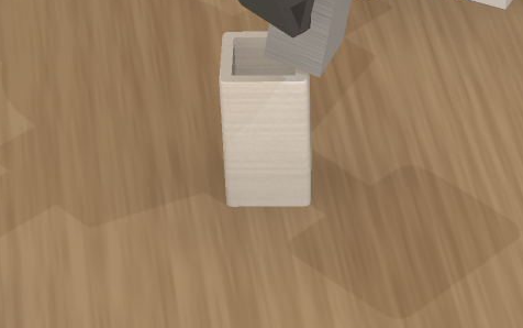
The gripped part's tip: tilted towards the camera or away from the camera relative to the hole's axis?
away
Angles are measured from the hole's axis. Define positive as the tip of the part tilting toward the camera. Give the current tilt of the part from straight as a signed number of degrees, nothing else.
-7
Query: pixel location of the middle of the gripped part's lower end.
(303, 49)
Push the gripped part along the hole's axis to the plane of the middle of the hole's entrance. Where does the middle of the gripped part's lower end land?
(303, 55)
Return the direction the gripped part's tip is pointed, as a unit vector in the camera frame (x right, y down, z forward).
[-0.16, 0.67, 0.72]
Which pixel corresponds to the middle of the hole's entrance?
(264, 56)
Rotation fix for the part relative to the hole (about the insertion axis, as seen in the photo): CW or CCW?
CCW
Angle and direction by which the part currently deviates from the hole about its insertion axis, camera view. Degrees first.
22° clockwise
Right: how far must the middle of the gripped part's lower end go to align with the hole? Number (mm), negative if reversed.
-9.1
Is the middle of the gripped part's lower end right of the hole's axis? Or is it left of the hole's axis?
right
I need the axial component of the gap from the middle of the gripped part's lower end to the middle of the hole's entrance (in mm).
1.8
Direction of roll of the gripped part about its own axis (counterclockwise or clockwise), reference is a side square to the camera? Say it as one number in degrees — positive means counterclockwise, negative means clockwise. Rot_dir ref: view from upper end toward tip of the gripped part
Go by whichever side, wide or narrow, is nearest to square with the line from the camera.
-15
